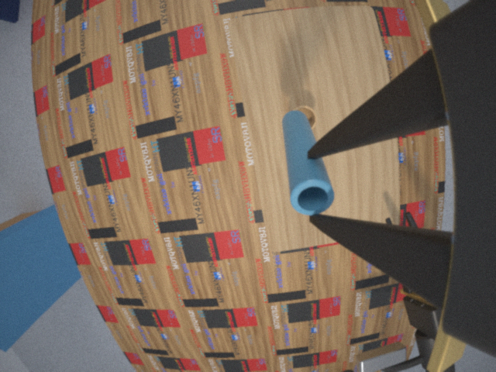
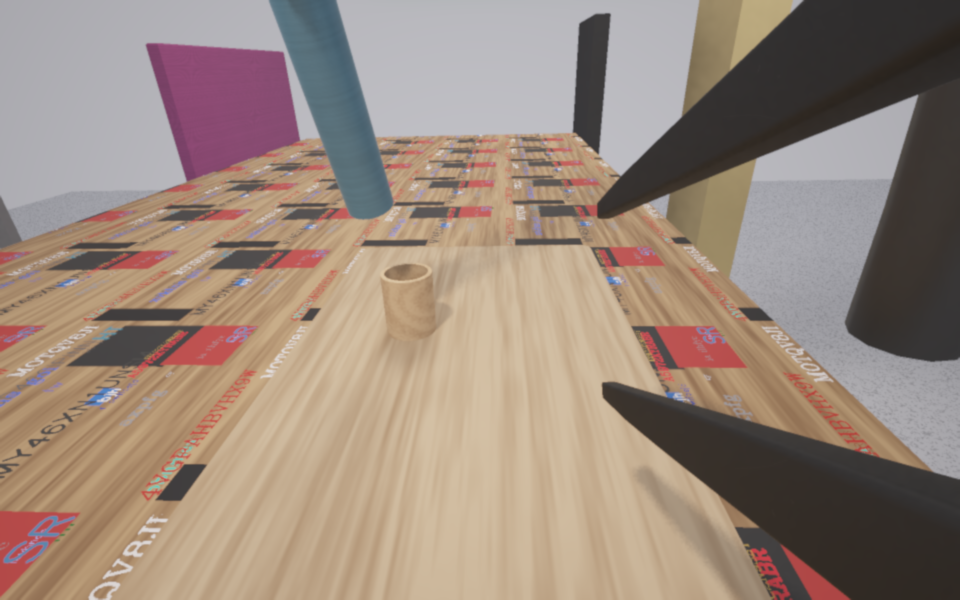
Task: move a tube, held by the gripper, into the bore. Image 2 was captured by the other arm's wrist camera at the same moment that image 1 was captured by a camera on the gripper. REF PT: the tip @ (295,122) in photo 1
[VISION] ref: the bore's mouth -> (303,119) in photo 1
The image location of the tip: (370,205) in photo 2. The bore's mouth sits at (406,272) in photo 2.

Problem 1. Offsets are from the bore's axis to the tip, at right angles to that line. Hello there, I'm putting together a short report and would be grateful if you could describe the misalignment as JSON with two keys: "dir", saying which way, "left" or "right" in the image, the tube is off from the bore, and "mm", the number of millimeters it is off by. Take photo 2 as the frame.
{"dir": "left", "mm": 17.6}
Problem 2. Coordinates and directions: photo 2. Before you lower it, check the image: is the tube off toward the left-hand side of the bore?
Yes
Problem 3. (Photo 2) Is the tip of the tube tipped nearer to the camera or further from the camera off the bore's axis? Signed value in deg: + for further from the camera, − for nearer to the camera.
19
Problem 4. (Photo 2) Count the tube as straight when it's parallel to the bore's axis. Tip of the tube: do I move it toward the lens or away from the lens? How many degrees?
Toward the lens, 19°
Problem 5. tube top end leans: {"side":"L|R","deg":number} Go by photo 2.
{"side":"L","deg":9}
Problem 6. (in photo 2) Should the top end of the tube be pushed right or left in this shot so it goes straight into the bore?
Right.
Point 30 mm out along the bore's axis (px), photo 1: (307,118)
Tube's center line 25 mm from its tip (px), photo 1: (297,131)
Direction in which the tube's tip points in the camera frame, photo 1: [0.08, -0.58, 0.81]
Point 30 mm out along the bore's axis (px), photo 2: (401,229)
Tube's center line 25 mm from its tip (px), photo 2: (359,170)
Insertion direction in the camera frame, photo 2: [0.03, 0.89, 0.45]
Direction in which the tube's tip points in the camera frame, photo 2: [0.11, 0.68, 0.73]
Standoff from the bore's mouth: 46.7 mm
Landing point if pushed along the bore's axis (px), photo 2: (379,273)
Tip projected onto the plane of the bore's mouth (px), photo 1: (290,122)
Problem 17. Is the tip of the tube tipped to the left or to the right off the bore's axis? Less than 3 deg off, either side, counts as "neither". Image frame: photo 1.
neither
